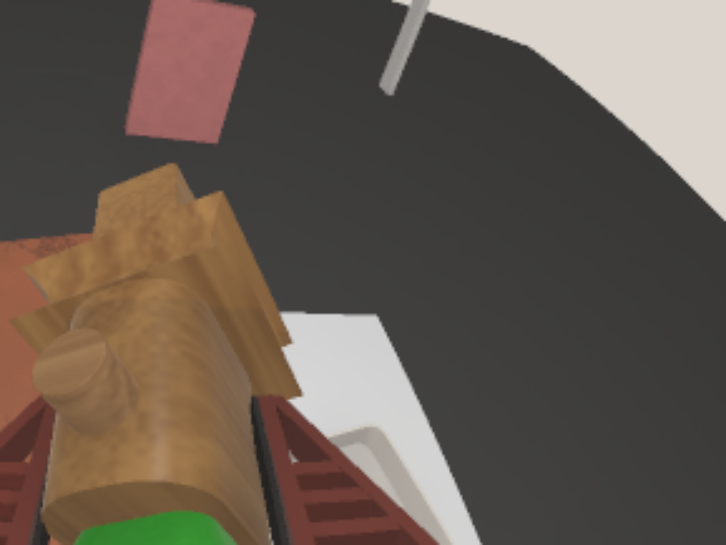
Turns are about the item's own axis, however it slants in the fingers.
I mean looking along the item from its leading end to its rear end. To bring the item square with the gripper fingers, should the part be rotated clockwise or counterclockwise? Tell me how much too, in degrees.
counterclockwise, 25°
